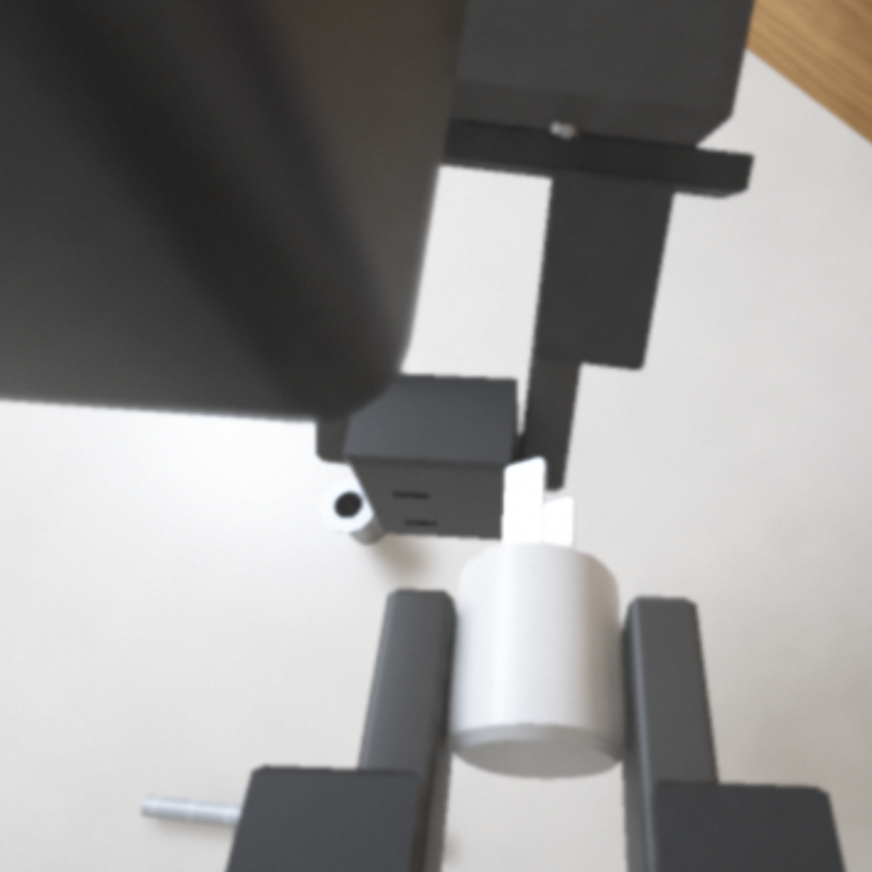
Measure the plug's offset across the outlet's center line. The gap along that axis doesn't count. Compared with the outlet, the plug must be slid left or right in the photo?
Left
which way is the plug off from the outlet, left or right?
right
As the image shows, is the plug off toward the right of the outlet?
Yes
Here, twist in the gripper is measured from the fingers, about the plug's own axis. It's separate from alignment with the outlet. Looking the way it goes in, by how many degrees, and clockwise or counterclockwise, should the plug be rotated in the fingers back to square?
It should be rotated 25.9° clockwise back to square.
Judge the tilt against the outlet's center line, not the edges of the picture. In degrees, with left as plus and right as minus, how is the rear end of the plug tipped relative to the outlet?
-1.6°
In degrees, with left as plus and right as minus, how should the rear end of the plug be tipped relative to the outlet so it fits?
+1.6°
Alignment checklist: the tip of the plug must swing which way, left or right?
right
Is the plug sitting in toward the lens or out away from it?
in
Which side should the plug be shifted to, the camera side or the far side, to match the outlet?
The far side, 20.1 mm.
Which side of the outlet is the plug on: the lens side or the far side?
the lens side
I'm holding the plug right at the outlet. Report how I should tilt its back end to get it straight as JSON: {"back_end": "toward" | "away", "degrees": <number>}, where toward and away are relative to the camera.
{"back_end": "away", "degrees": 7.1}
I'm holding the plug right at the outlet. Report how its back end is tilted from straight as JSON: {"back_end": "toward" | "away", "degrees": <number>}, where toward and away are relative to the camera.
{"back_end": "toward", "degrees": 7.1}
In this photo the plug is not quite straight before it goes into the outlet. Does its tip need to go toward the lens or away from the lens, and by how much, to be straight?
Toward the lens, 7.1°
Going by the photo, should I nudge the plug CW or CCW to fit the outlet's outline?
Nudge it 25.8° CW.
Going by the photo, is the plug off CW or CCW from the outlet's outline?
It's off 25.8° CCW.
